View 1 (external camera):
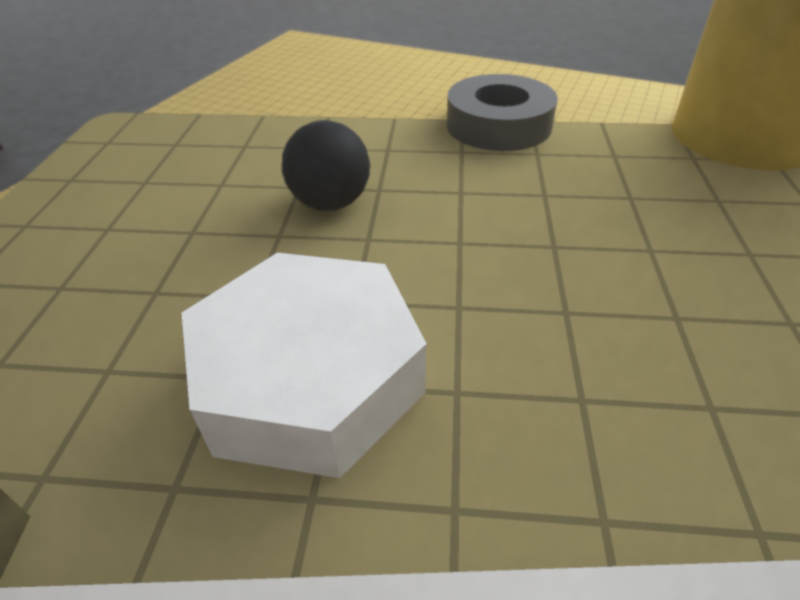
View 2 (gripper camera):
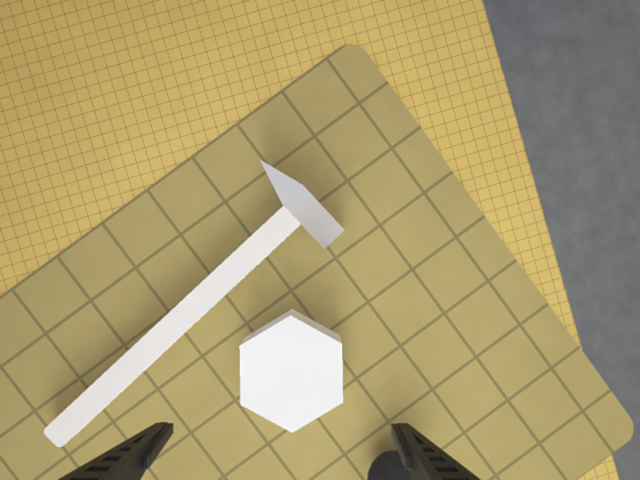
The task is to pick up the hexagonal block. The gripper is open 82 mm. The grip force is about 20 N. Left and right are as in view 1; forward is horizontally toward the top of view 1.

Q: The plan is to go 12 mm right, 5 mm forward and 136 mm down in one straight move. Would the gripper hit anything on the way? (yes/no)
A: no
